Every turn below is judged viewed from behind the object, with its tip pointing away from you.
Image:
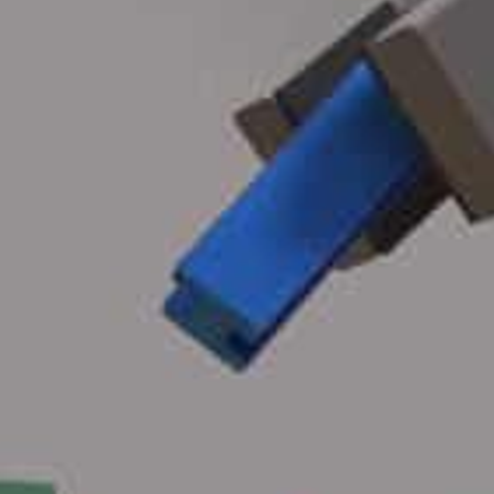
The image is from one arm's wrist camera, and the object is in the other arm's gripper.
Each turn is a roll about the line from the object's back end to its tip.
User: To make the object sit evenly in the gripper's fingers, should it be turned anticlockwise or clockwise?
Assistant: Anticlockwise
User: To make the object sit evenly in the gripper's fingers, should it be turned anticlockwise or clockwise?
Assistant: Anticlockwise
